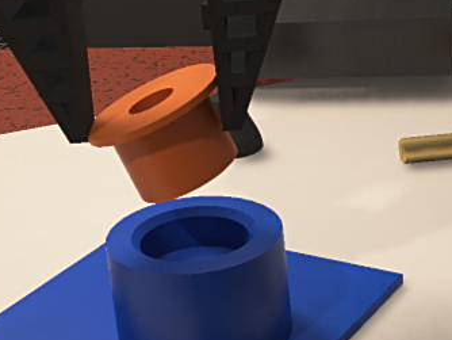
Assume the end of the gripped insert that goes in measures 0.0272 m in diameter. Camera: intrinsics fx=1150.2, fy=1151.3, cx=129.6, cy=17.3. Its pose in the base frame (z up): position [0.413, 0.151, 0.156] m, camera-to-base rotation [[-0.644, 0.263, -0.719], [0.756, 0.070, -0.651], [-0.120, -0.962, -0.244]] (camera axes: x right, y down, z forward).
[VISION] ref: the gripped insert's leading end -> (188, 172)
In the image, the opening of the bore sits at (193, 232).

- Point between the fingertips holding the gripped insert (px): (157, 127)
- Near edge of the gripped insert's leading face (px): (190, 192)
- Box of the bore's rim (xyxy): [138, 208, 248, 257]
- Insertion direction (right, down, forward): [0.12, 0.96, 0.24]
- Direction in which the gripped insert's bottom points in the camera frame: [0.46, 0.87, 0.18]
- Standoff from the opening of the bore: 15.2 mm
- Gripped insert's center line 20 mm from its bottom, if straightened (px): (180, 97)
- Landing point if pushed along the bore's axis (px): (195, 228)

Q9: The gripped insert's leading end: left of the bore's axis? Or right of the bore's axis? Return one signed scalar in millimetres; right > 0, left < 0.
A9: 0.6

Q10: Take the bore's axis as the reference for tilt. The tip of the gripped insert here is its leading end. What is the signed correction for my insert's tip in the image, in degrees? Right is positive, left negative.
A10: -20°

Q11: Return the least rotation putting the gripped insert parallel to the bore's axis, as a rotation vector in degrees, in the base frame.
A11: [-17, -12, 0]

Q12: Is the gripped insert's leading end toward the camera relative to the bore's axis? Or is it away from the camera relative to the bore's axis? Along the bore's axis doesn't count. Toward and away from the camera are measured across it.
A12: Away

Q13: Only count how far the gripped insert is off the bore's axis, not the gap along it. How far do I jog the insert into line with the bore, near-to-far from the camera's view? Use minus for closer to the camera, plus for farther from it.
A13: -2.1 mm

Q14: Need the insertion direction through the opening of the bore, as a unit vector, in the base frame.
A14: [0.00, 0.00, -1.00]

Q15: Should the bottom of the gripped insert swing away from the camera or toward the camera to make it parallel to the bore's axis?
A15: Away

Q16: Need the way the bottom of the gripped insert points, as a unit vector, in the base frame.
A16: [-0.20, 0.29, -0.94]
